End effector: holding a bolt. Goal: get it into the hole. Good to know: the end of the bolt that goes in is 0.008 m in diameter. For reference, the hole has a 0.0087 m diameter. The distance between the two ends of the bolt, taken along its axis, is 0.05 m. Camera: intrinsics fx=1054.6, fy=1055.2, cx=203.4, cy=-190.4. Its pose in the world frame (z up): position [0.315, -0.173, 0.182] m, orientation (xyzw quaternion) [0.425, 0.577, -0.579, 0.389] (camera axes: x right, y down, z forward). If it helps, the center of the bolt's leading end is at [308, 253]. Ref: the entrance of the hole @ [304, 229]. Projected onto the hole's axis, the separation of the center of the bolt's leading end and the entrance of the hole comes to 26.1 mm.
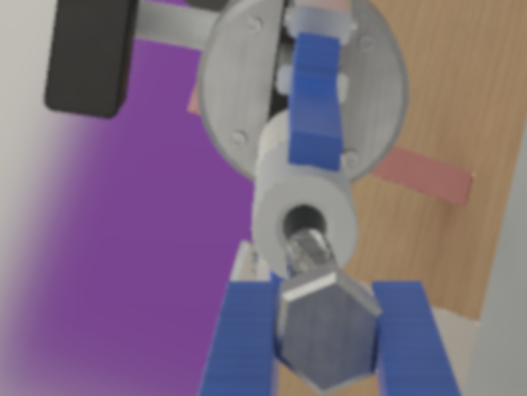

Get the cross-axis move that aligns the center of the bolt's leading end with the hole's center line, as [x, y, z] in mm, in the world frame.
[4.1, 0.2, -1.3]
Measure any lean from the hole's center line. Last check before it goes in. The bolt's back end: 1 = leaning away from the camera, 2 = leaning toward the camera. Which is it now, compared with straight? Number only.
2
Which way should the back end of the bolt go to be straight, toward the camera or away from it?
Away from the camera, by 8°.
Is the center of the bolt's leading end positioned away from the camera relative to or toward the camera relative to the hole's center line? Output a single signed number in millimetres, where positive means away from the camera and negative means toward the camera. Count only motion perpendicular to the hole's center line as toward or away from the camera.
-4
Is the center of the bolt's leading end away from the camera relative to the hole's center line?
no
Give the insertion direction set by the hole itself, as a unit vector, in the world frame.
[0.00, -0.99, -0.12]
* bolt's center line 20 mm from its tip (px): [315, 280]
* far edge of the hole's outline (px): [306, 252]
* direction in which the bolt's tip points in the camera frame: [0.05, 0.21, 0.98]
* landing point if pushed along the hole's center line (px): [305, 206]
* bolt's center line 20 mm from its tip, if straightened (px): [311, 299]
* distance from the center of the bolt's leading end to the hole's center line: 4 mm
